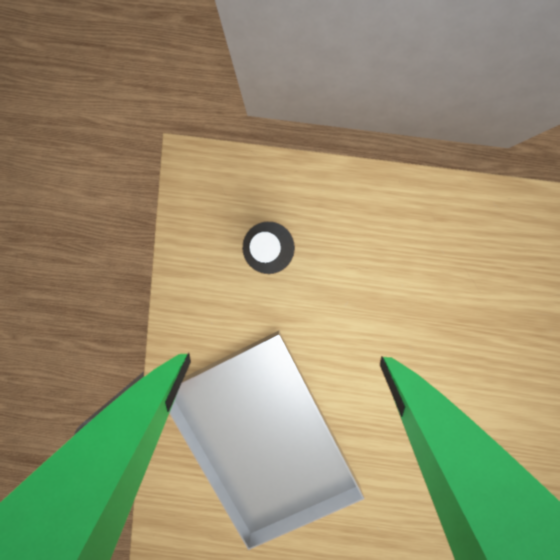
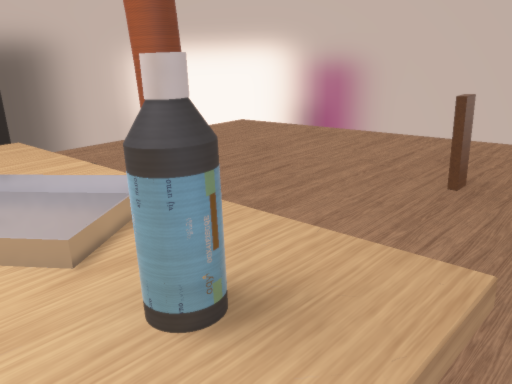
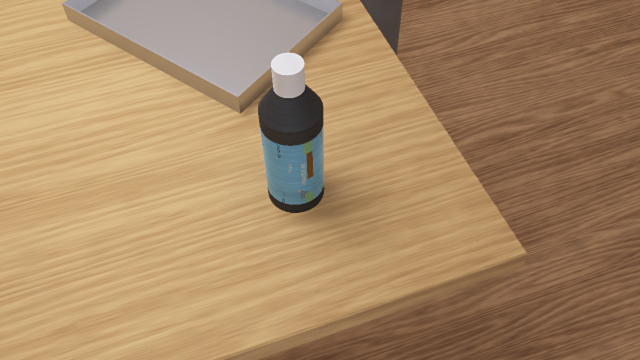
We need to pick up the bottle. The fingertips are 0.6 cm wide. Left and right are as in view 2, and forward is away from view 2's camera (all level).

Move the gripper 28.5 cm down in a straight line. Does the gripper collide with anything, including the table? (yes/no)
yes
